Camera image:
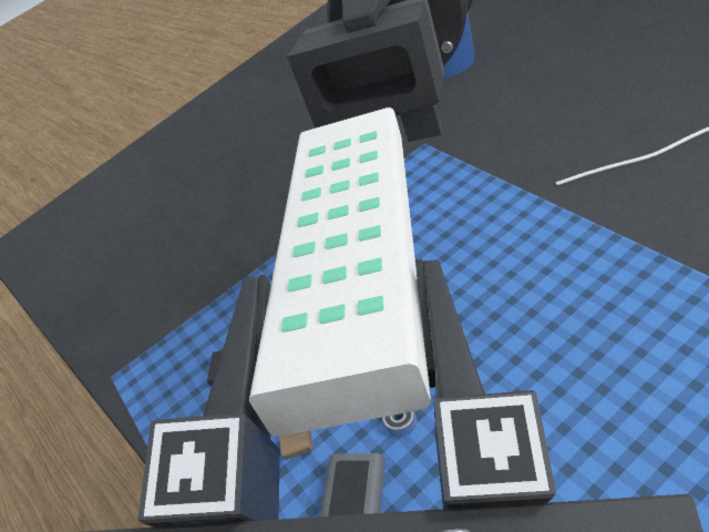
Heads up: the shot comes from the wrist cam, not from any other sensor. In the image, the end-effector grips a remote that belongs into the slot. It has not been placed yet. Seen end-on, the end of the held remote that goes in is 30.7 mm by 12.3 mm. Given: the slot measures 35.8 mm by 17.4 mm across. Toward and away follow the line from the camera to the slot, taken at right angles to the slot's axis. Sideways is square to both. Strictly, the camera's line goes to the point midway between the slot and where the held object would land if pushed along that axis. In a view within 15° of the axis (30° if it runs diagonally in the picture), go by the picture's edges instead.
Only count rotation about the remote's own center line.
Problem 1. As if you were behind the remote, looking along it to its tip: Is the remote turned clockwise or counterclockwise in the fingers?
counterclockwise
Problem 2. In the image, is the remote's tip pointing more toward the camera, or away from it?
away
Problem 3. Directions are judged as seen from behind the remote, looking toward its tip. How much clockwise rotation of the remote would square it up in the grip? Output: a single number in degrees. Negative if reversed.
10
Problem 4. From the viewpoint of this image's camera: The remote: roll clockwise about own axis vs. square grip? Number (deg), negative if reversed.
-10
